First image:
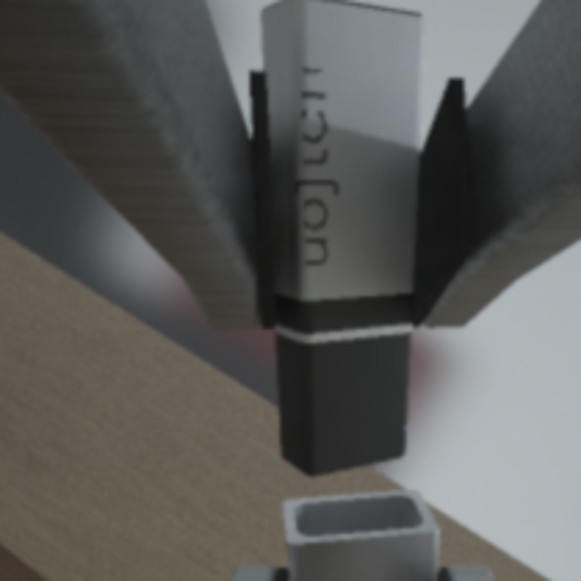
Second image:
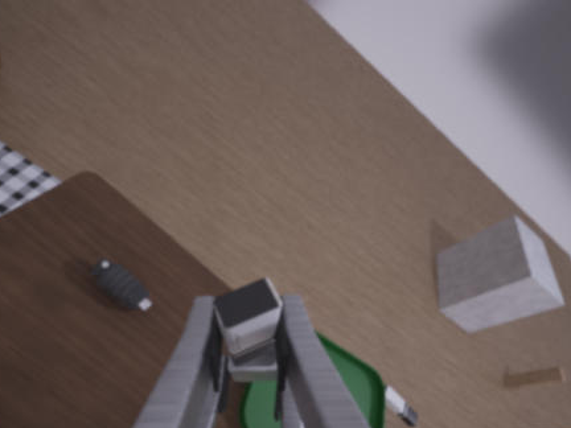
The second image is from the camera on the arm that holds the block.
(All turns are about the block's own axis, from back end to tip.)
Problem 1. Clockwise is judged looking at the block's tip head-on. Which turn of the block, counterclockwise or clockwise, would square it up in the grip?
counterclockwise
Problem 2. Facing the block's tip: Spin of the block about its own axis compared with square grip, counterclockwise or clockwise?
clockwise
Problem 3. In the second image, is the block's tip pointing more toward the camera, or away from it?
away
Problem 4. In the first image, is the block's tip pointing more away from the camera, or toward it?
away
